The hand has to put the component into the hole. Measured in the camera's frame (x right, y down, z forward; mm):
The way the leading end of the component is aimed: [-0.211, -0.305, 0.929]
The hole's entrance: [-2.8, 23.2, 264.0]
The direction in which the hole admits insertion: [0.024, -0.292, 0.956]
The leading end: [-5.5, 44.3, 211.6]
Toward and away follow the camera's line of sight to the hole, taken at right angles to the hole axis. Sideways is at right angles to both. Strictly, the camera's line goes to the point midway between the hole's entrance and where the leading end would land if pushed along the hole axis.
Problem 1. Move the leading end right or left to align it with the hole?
Right

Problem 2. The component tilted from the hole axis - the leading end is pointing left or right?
Left

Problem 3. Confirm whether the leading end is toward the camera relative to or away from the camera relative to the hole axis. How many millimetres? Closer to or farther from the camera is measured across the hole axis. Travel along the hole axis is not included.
Away, 5.0 mm
